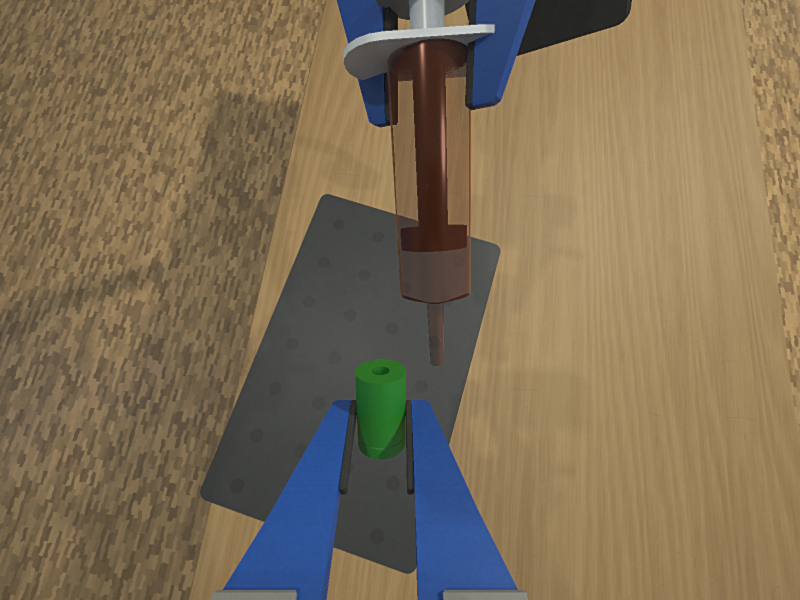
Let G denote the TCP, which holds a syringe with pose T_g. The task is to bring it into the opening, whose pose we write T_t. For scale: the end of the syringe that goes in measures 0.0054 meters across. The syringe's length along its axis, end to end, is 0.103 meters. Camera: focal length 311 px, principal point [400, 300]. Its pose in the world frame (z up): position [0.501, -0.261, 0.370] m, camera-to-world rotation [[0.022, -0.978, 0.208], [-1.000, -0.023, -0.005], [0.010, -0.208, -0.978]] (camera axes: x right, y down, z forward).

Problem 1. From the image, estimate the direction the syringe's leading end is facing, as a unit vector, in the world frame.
[-0.88, -0.08, -0.47]
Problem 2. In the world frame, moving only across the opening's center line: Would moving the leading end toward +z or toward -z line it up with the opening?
+z
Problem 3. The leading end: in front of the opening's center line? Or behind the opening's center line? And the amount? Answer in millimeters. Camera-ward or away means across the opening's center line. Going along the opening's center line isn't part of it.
behind, 5.4 mm
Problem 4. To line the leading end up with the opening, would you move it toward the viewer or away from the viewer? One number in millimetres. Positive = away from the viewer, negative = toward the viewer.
-5.4
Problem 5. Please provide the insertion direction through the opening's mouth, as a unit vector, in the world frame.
[-0.89, -0.02, -0.45]
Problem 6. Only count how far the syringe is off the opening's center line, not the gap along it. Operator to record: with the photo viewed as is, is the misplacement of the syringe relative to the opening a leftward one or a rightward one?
Rightward
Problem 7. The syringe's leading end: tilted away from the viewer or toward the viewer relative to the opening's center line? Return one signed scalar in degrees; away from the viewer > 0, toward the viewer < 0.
+1
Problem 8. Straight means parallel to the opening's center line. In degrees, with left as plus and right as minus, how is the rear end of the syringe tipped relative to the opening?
+3°
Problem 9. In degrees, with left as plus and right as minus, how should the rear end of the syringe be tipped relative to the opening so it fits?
-3°
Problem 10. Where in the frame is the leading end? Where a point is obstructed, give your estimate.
[437, 363]
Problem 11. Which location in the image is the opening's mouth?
[380, 370]
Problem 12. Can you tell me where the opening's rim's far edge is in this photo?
[381, 366]
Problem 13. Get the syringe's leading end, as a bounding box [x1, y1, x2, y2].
[430, 360, 443, 366]
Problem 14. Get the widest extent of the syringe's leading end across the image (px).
13 px
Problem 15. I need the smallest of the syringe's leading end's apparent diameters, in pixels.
6 px
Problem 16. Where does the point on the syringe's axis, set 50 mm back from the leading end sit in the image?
[432, 207]
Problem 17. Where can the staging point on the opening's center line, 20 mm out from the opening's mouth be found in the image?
[379, 310]
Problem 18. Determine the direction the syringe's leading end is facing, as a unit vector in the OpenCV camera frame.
[0.06, 0.96, 0.27]
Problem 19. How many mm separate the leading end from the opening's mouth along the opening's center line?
0.3 mm
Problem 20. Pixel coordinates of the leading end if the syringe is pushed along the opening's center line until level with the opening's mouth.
[437, 363]
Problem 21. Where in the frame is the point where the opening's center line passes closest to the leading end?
[380, 369]
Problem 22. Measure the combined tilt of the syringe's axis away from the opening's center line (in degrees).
4°
